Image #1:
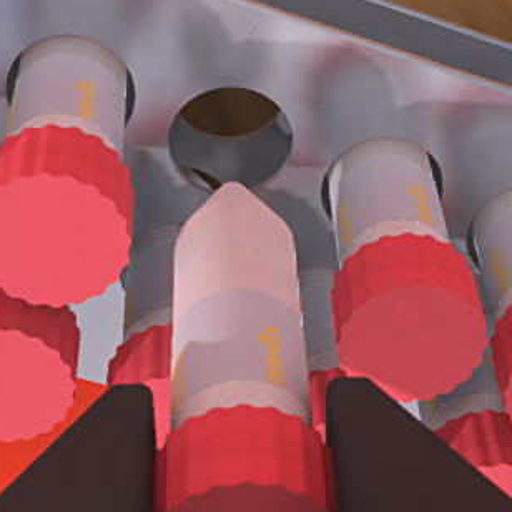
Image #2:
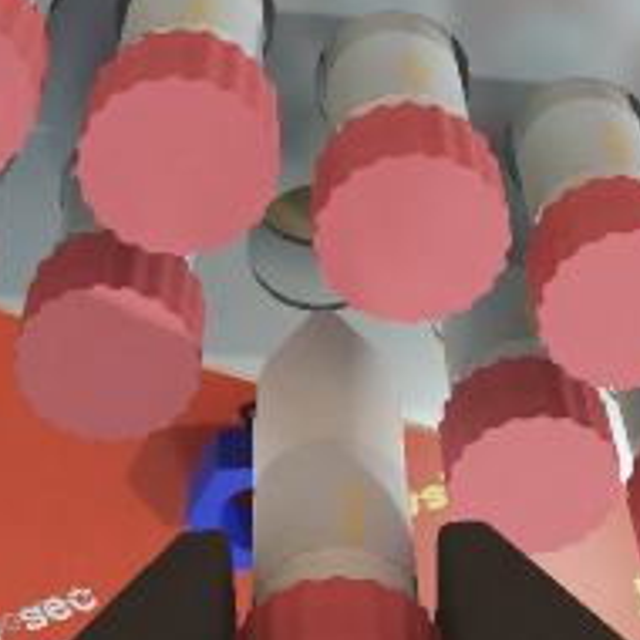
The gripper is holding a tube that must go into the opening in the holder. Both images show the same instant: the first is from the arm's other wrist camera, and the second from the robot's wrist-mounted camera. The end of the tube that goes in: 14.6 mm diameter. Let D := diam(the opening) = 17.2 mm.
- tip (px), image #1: (232, 193)
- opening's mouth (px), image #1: (230, 143)
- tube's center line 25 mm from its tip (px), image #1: (236, 310)
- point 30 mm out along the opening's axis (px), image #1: (236, 270)
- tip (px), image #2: (324, 323)
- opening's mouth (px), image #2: (321, 249)
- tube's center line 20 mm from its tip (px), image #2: (328, 432)
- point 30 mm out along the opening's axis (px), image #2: (326, 398)
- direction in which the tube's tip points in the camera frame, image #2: [-0.02, -0.63, 0.78]
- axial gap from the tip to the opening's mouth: 14.4 mm
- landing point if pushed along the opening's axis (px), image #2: (322, 256)
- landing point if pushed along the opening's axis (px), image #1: (229, 137)

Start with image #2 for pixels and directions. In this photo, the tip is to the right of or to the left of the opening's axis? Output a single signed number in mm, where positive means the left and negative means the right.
-0.1

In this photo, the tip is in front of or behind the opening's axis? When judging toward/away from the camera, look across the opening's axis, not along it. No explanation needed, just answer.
behind

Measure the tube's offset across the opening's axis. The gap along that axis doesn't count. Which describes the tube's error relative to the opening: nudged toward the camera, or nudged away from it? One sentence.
It's nudged away from the camera.

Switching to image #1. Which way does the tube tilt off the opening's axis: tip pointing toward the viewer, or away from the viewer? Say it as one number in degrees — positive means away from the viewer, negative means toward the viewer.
0
